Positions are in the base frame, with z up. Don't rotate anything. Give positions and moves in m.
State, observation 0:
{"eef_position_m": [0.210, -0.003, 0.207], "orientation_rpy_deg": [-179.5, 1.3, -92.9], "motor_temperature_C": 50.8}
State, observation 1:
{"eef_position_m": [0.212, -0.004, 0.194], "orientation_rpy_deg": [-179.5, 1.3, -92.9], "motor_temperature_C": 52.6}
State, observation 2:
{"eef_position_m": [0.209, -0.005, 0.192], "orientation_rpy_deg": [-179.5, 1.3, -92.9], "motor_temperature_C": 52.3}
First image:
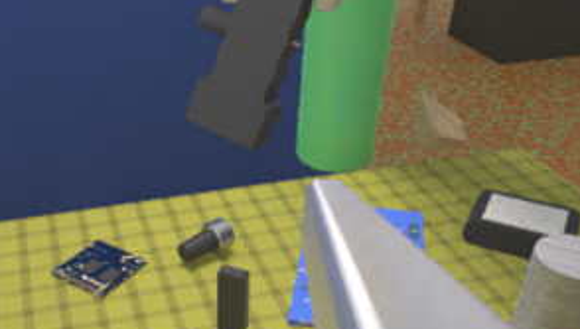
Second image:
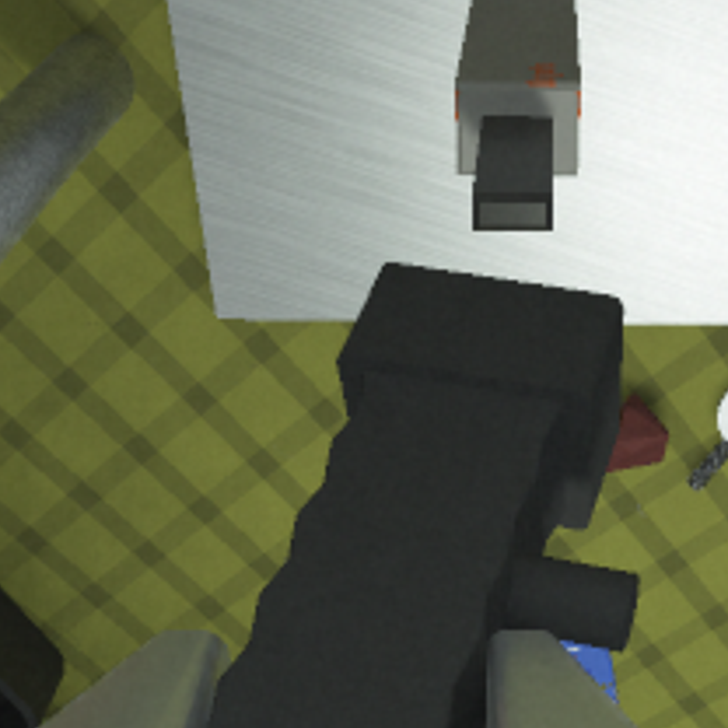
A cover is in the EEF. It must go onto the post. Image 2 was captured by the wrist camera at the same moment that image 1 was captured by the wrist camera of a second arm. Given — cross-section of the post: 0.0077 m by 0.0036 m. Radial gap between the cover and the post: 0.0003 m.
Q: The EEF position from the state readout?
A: [0.209, -0.005, 0.192]
